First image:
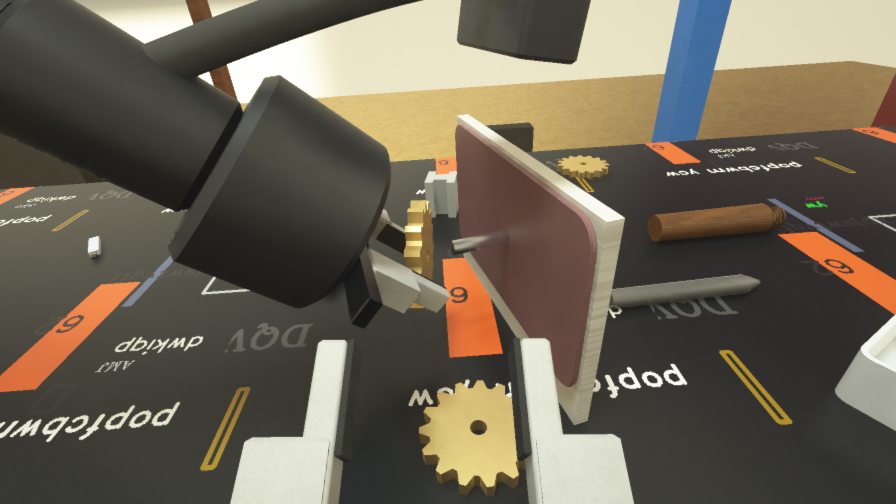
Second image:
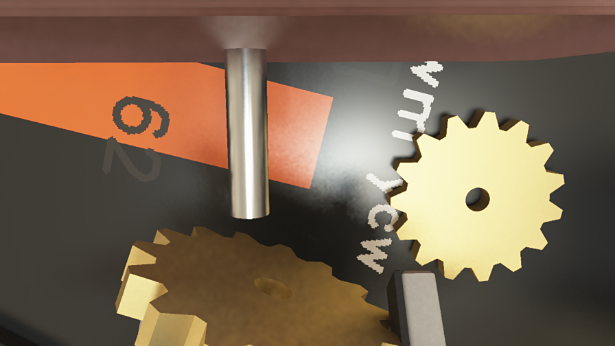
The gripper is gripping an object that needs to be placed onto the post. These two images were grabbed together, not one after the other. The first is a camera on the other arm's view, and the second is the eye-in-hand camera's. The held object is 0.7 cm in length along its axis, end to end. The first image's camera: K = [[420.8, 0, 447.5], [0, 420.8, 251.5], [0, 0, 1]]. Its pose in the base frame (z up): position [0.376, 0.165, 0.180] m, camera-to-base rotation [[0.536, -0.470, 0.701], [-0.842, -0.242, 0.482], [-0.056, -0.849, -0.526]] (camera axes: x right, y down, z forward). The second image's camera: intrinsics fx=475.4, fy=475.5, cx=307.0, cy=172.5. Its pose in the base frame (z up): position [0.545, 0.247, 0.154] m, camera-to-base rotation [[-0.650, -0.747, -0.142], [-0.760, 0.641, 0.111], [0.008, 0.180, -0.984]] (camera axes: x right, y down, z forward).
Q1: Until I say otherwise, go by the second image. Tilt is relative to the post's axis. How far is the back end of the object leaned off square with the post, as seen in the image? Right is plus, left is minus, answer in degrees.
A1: -21°
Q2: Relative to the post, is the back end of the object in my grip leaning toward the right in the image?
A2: No
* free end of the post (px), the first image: (452, 248)
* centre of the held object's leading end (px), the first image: (427, 254)
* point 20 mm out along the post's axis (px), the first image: (415, 255)
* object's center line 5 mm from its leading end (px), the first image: (418, 254)
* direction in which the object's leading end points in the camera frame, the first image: [1.00, 0.00, -0.07]
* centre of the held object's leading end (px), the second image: (273, 287)
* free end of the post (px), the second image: (249, 213)
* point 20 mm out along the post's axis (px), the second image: (252, 309)
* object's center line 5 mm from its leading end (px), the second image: (264, 310)
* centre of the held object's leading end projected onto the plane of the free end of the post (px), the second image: (272, 215)
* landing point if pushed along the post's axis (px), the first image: (455, 249)
